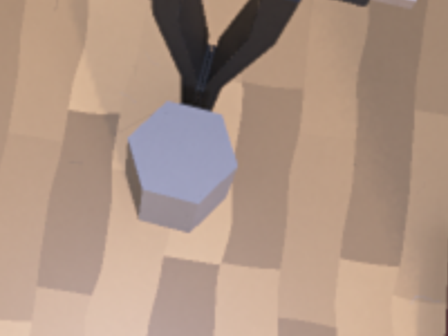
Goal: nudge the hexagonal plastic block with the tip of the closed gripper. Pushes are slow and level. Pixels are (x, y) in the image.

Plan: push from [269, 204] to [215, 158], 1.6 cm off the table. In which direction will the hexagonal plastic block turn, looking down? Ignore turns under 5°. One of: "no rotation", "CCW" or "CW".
CCW
